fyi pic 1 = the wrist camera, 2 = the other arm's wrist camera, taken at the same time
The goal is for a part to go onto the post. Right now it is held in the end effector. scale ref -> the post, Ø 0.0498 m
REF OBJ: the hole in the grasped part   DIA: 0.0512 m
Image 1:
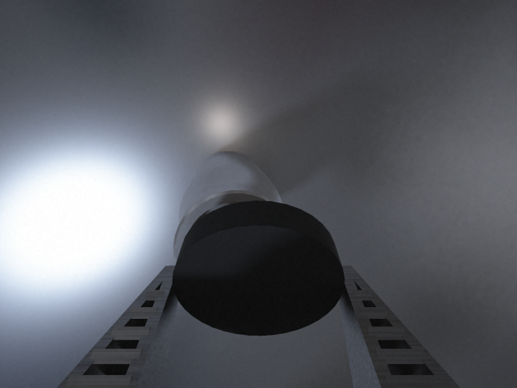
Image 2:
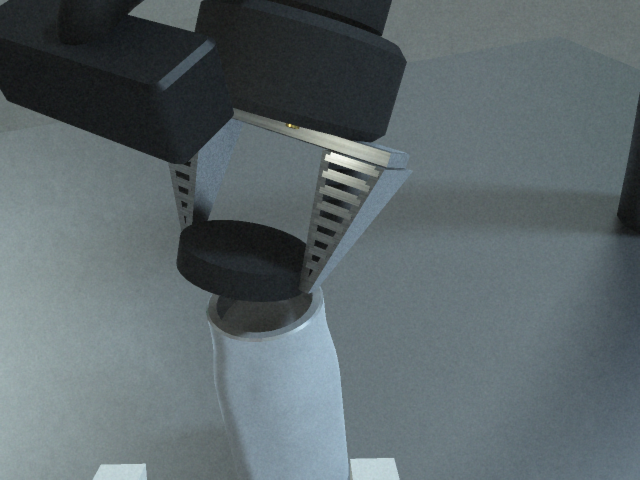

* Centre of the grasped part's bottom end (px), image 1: (258, 262)
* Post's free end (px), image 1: (236, 250)
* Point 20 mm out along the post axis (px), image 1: (239, 276)
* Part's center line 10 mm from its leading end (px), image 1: (258, 285)
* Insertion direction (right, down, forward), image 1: [-0.13, -0.25, 0.96]
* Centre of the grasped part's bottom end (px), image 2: (243, 270)
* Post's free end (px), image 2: (264, 299)
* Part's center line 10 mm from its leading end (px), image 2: (247, 248)
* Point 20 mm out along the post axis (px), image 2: (258, 261)
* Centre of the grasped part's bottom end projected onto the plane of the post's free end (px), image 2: (248, 296)
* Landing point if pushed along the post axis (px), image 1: (254, 245)

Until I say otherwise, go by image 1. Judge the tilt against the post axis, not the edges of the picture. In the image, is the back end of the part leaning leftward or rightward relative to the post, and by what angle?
Leftward, 10°

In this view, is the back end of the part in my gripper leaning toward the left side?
Yes

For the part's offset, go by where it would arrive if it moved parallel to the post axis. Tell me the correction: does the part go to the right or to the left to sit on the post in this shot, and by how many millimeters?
To the left, 7 millimeters

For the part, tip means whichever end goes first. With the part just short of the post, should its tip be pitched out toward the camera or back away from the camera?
Back away from the camera

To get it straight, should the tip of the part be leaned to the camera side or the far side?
Lean it 19° to the far side.

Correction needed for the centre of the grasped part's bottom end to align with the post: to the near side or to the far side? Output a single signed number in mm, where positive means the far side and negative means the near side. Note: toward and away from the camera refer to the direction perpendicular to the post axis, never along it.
0

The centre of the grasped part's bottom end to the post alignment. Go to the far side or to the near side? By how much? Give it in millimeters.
0 mm

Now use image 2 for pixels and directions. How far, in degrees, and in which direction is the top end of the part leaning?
19° to the right
